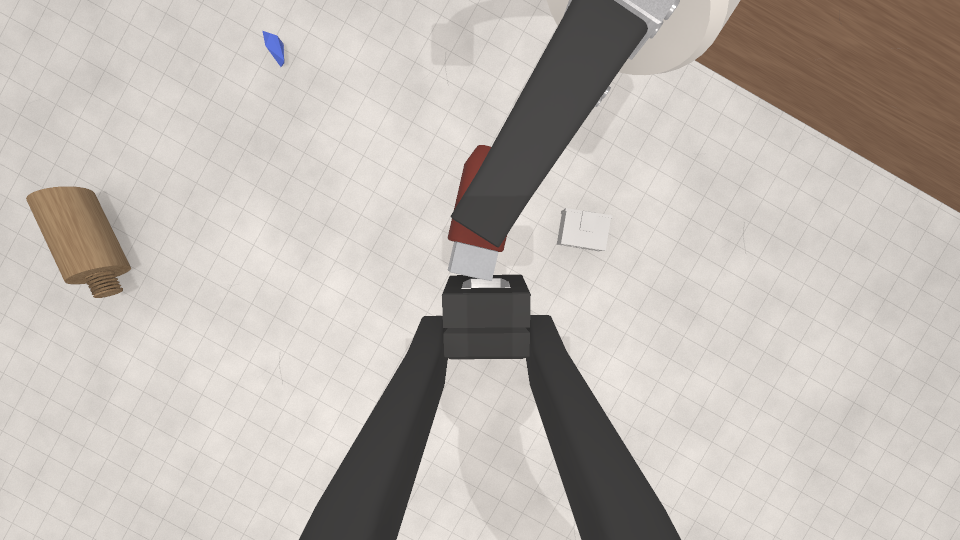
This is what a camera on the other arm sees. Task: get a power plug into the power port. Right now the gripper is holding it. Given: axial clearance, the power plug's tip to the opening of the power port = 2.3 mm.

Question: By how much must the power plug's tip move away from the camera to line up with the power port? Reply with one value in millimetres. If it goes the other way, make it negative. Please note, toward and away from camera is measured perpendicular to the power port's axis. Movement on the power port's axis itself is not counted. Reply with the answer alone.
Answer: -2.8
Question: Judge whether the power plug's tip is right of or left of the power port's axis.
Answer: left
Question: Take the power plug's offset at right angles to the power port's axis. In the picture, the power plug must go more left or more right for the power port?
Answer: More right
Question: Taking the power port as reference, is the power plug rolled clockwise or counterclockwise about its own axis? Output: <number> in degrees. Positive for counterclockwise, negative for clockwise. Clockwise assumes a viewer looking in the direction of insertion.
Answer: 13
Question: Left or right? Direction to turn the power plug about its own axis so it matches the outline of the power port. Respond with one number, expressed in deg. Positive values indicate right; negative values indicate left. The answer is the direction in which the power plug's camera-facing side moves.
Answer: -13
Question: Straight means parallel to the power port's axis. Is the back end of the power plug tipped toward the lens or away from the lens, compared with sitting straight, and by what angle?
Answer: Away from the lens, 11°
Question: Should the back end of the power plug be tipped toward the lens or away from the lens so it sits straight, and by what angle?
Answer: Toward the lens, 11°
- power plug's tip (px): [468, 275]
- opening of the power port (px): [485, 283]
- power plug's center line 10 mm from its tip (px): [474, 248]
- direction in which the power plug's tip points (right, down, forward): [-0.23, 0.97, 0.04]
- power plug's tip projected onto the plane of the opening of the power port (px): [468, 281]
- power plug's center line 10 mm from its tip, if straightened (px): [467, 247]
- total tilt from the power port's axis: 18 deg
